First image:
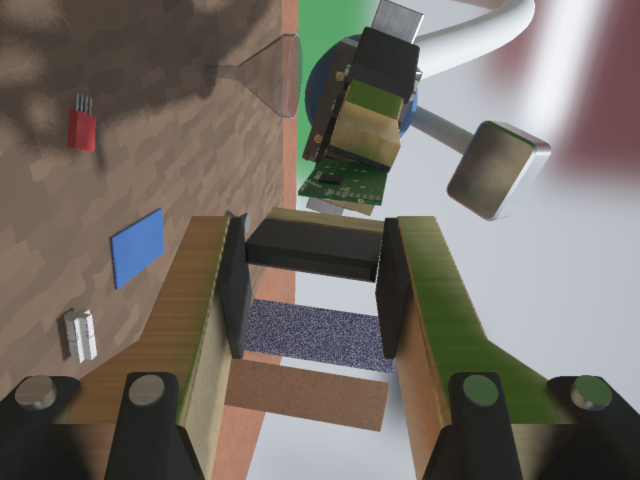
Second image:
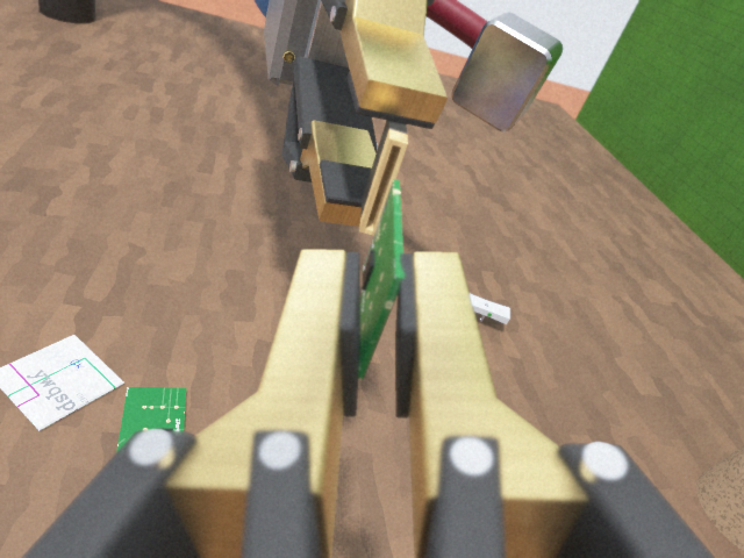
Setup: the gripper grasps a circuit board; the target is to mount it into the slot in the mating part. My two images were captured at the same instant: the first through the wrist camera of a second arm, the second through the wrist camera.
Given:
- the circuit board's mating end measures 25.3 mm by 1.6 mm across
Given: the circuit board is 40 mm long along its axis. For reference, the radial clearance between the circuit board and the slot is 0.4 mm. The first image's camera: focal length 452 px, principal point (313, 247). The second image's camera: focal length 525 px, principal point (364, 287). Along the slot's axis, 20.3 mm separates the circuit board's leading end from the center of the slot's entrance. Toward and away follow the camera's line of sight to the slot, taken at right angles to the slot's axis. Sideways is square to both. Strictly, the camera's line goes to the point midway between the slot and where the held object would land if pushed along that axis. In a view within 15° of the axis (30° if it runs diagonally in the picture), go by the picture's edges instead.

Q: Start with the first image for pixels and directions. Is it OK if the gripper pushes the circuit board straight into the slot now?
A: Yes. It's lined up and straight, so slide it straight in.
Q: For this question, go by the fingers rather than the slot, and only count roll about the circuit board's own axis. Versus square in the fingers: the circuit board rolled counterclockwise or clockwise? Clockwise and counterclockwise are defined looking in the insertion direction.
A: Clockwise
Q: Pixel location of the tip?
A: (339, 198)
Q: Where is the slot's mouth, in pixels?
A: (327, 223)
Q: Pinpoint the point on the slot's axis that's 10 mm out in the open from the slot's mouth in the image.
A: (333, 209)
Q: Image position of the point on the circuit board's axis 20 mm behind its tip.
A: (348, 179)
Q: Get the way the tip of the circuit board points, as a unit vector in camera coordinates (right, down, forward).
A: [-0.20, 0.42, -0.88]
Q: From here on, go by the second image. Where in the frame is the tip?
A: (380, 225)
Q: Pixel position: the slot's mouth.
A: (382, 190)
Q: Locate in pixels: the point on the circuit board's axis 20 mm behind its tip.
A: (379, 271)
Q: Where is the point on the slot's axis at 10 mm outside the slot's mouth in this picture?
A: (381, 206)
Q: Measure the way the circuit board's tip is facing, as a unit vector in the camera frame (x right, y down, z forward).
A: [0.04, -0.58, 0.81]
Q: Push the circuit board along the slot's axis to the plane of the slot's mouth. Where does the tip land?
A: (381, 190)
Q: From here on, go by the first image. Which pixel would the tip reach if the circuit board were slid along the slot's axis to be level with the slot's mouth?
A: (327, 223)
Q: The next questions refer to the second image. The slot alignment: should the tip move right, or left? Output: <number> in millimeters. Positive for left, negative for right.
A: -0.2
